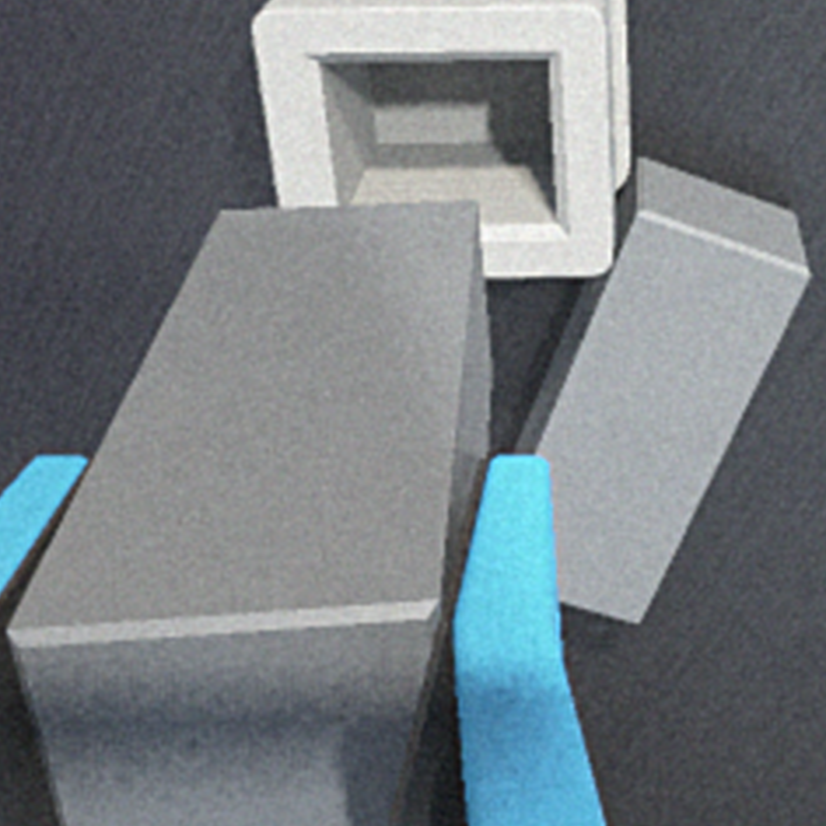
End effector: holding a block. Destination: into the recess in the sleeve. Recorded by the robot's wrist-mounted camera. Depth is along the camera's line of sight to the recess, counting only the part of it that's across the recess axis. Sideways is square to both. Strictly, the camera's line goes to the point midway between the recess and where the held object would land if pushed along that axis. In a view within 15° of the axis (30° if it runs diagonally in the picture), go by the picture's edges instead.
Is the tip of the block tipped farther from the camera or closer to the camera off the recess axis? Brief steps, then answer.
Tip at (362, 291)
50 mm back along its center line: (291, 573)
If it were straight, that would be at (252, 585)
The difference has a component of 21.3 px closer to the camera
At about 10.22 px/mm, that's 21.3 / 10.22 = 2.1 mm
Its rear end leans asin(2.1 / 50) = 2° that way, so its tip points farther from the camera
=> farther

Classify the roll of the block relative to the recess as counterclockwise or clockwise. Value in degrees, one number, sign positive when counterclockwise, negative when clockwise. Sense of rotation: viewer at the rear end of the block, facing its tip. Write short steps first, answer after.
Across its tip, its midline runs from (244, 297) to (478, 285)
Matched to the recess, that would run from (244, 297) to (478, 285)
So it's rolled about 0°
=> 0

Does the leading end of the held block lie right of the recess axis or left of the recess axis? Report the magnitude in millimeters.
left, 3.0 mm

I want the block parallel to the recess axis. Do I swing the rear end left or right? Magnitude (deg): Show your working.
Tip at (362, 291)
50 mm back along its center line: (291, 573)
If it were straight, that would be at (252, 585)
The difference has a component of 32.9 px right
At about 13.26 px/mm, that's 32.9 / 13.26 = 2.5 mm
Its rear end leans asin(2.5 / 50) = 3° that way, so its tip points left
=> left, 3°

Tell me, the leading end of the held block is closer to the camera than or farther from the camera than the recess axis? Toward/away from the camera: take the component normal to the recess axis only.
farther
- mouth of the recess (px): (440, 150)
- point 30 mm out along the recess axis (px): (405, 257)
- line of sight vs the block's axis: 27°
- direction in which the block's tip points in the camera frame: [-0.11, -0.44, 0.89]
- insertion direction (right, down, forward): [-0.05, -0.46, 0.89]
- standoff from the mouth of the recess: 24.5 mm
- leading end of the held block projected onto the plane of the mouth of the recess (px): (395, 200)
